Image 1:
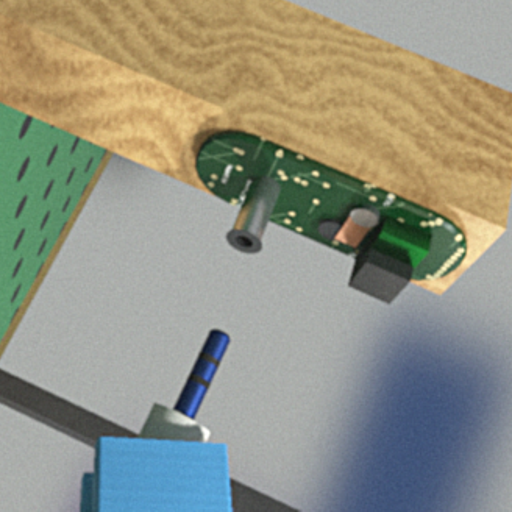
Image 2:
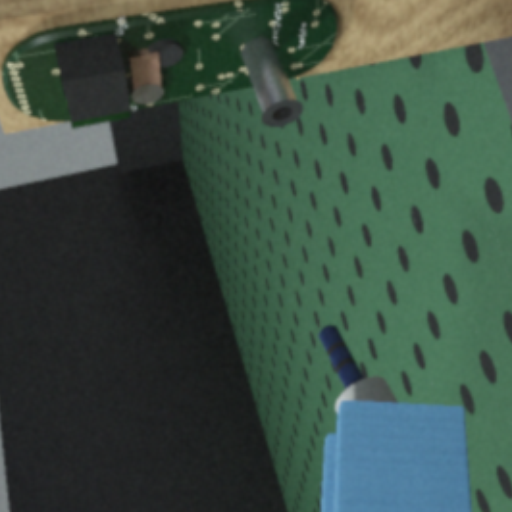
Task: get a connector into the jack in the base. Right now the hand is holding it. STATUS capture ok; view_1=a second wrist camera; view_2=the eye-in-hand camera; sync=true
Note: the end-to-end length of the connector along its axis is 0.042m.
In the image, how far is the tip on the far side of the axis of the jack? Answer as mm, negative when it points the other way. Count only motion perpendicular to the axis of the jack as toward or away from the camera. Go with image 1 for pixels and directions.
-21
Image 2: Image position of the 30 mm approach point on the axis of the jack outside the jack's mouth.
(341, 266)
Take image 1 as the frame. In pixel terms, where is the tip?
(221, 332)
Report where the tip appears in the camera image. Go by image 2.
(326, 329)
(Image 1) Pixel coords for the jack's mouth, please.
(244, 241)
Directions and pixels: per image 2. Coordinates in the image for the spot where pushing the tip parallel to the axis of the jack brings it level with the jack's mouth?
(273, 180)
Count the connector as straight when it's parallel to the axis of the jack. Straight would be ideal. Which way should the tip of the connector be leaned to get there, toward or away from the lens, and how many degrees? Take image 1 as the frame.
Away from the lens, 15.7°
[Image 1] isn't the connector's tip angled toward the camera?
yes
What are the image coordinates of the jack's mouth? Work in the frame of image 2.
(282, 113)
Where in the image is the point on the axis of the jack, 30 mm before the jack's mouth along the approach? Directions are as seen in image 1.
(192, 374)
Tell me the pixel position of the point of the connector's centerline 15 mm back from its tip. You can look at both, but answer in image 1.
(178, 424)
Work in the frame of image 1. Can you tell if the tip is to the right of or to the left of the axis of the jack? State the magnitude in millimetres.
right, 2 mm
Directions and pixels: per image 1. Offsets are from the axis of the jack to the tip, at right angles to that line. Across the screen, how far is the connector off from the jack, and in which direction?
2 mm to the right
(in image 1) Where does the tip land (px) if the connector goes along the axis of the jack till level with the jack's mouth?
(278, 182)
